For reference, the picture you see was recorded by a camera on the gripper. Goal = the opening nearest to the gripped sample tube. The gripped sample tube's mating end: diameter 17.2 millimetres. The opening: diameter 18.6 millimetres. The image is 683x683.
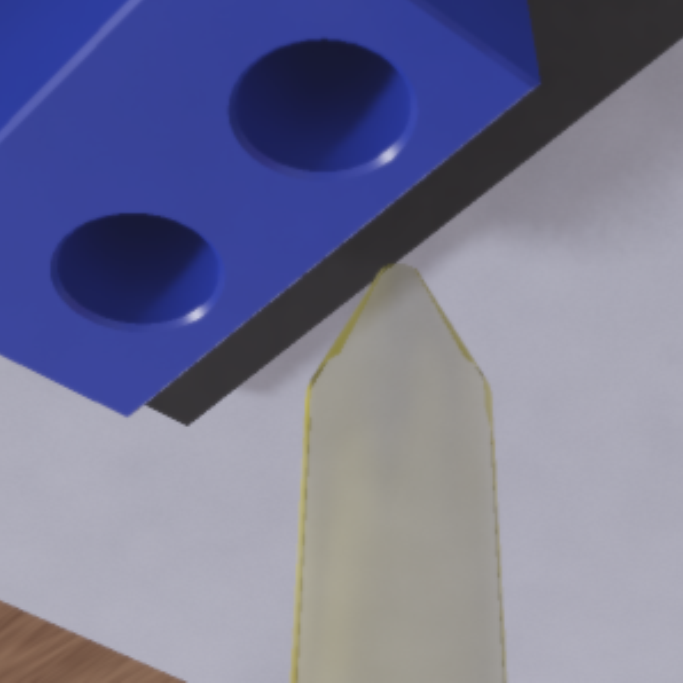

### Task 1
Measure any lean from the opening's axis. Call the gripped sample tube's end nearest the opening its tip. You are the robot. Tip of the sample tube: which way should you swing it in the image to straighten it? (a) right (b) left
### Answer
b
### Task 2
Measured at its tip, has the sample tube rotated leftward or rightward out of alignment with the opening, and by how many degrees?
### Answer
Rightward, 2°
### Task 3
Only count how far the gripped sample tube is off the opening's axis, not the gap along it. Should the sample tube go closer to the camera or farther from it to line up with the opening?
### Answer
Closer
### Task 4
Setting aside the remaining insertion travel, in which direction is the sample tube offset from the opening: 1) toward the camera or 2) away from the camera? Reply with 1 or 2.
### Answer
2
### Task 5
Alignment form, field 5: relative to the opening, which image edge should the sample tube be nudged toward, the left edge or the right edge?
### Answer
Left edge
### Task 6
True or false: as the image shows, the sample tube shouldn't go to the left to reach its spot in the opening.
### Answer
False
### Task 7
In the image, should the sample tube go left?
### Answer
Yes
